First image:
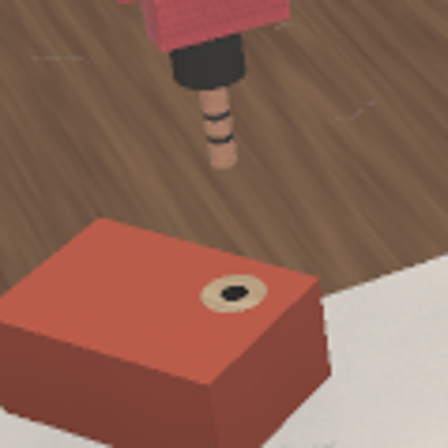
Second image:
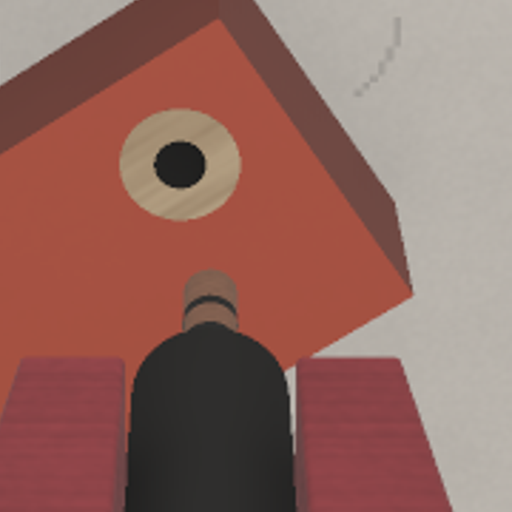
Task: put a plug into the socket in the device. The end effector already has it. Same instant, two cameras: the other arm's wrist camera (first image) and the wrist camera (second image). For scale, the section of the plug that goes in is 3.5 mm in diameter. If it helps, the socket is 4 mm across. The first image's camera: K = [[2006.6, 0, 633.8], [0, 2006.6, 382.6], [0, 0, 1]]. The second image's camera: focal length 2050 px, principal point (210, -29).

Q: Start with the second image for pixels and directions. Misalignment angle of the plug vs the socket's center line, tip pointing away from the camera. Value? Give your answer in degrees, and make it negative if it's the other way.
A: 0
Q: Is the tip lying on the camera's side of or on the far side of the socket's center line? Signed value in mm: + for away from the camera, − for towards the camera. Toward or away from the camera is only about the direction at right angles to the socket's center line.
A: -0.8
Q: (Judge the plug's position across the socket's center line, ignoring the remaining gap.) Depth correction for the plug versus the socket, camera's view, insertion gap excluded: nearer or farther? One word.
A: farther
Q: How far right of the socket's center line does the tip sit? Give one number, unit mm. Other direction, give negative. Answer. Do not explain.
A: 2.3
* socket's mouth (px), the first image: (234, 293)
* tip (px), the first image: (224, 164)
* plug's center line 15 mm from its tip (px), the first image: (208, 65)
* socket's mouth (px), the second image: (180, 164)
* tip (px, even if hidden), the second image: (210, 289)
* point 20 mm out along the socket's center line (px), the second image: (175, 285)
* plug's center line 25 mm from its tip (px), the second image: (210, 502)
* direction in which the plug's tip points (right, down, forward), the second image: [0.00, -0.31, 0.95]
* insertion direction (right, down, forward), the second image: [0.00, -0.31, 0.95]
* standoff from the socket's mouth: 22.3 mm
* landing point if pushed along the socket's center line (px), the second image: (210, 155)
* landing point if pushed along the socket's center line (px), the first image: (245, 299)
